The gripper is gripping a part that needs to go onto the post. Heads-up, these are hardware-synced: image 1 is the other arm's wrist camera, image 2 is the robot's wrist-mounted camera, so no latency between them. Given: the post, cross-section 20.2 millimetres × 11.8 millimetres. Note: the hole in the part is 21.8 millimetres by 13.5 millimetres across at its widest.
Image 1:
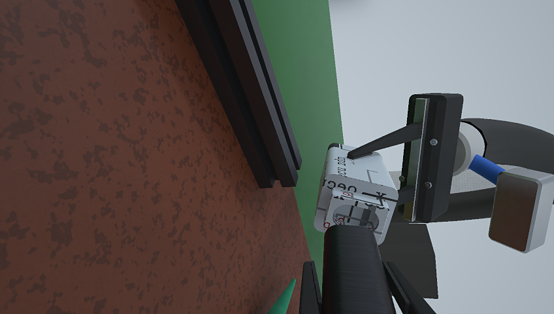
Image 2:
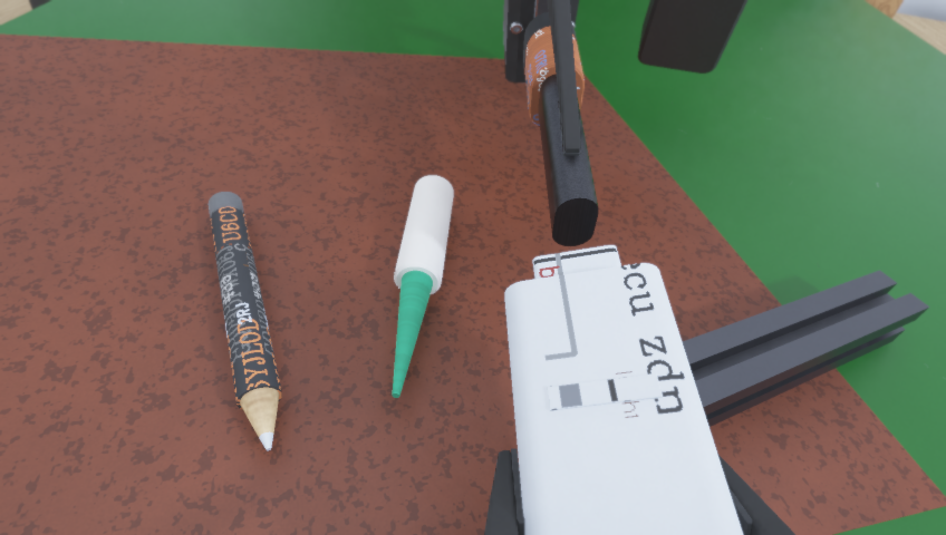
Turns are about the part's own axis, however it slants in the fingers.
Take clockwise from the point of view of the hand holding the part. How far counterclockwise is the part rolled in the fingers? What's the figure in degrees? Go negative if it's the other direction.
10.9
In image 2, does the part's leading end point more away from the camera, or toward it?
away
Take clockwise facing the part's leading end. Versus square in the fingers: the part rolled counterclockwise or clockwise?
clockwise
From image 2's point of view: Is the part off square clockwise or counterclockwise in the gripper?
counterclockwise
